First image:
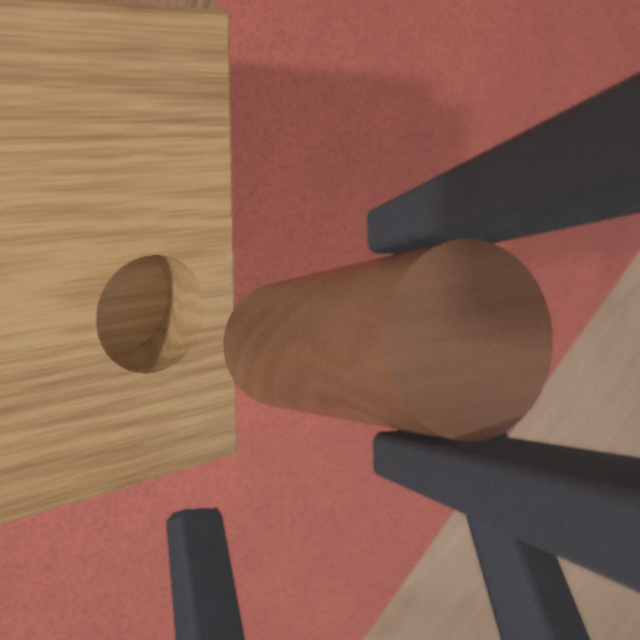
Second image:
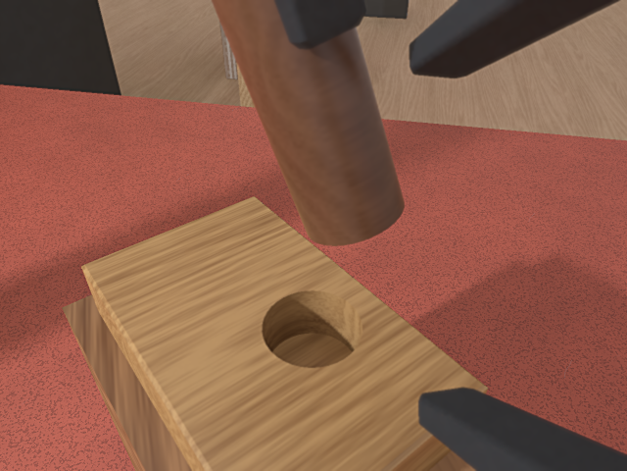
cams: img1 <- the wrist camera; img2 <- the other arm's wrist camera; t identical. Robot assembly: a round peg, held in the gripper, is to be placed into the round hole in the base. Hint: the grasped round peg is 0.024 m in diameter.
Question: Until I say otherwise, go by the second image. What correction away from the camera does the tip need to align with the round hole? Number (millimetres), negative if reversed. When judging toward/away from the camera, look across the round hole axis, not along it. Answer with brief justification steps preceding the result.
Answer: The second image: tip at (354, 215), round hole at (312, 326)
The first image: tip at (282, 344), round hole at (152, 315)
Let g be the gap along the axis, d the offset away from the second image's camera, and s the offset to the right in the second image
s ≈ 9.6 mm
In the second image it looks 25.7 mm out along the axis: 0.66 g + 0.75 d - 0.04 s = 25.7
In the first image it looks -5.2 mm across the axis (down is positive): -0.99 d + 0.17 s = -5.2
Solving: g = 31.7 mm, d = 6.9 mm
Answer: -6.9
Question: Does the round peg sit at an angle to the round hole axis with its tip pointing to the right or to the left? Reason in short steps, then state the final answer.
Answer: Tip at (354, 215)
30 mm back along its center line: (313, 94)
If it were straight, that would be at (362, 92)
The difference has a component of 49.2 px to the left
At about 4.96 px/mm, that's 49.2 / 4.96 = 9.9 mm
Its rear end leans asin(9.9 / 30) = 19° that way, so its tip points to the right
Answer: right
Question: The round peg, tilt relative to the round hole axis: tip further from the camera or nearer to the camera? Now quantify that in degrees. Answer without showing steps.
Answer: nearer, 5°
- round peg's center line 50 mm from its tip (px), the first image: (444, 340)
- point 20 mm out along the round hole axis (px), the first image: (198, 336)
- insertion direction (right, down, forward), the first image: [-0.53, -0.24, 0.81]
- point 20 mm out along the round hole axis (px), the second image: (312, 270)
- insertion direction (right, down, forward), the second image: [0.00, 0.78, 0.62]
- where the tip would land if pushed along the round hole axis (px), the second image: (348, 308)
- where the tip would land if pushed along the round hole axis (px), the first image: (199, 311)
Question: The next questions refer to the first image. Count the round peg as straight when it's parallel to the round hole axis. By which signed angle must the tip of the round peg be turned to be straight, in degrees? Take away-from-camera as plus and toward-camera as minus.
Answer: -18°
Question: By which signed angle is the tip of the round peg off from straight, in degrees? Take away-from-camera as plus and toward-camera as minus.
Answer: +18°
